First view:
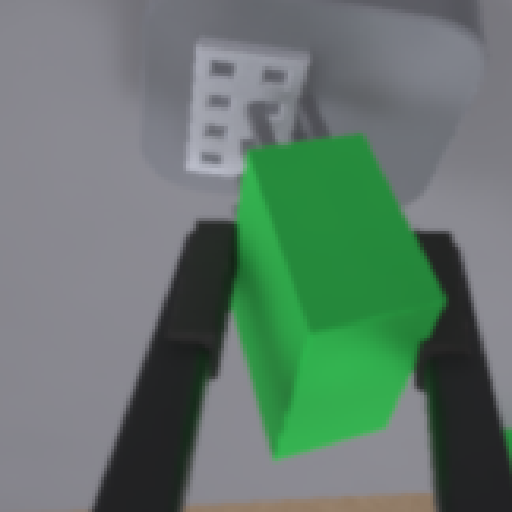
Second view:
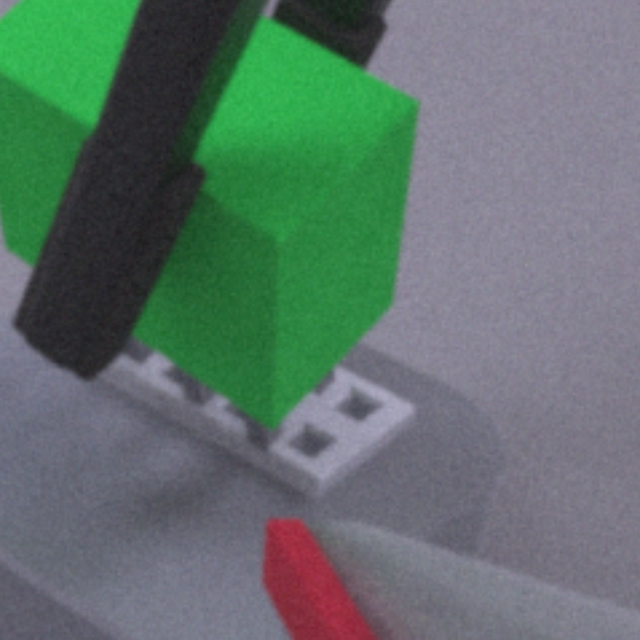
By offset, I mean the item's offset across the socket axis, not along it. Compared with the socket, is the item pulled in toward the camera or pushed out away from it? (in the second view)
Pulled in
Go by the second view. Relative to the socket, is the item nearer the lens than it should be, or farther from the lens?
Nearer
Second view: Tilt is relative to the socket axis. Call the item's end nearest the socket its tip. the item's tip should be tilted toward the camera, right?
yes
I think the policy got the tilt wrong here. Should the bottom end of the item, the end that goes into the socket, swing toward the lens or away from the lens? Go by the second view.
toward
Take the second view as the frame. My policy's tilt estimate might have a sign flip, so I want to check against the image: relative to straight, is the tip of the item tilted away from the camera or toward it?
The tip is tilted away from the camera.
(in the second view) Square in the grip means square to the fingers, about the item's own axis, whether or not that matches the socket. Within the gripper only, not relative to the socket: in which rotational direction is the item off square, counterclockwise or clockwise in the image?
Clockwise
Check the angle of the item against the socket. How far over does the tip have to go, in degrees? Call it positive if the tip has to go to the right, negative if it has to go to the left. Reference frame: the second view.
-5°
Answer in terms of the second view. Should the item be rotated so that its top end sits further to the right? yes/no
yes
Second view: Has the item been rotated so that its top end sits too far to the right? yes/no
no
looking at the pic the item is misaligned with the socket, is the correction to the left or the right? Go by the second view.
to the right
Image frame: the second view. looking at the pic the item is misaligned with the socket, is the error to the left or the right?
to the left
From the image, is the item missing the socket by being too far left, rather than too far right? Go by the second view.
Yes
